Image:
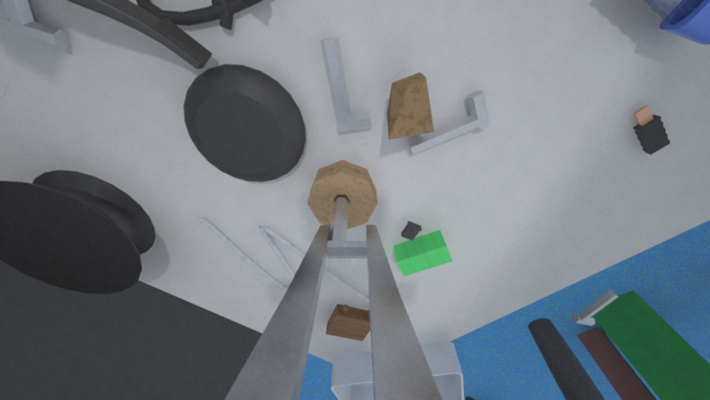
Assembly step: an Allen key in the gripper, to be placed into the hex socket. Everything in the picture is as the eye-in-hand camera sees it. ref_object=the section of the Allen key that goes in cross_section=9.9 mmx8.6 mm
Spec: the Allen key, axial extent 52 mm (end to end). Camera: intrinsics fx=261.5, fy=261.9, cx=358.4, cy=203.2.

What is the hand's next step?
It's lined up and straight, so push it straight in.

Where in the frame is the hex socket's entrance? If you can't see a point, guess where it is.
[341, 201]

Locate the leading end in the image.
[341, 201]

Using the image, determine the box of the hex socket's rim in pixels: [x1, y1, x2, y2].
[334, 195, 348, 206]

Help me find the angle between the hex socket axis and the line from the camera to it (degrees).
34.0°

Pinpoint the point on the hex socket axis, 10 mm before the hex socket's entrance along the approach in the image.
[340, 209]

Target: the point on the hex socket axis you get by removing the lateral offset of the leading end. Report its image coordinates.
[341, 201]

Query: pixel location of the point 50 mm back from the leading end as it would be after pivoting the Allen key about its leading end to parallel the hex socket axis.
[336, 253]

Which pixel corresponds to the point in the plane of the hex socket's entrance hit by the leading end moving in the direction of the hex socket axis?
[341, 201]

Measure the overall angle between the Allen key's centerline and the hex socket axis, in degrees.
0.0°
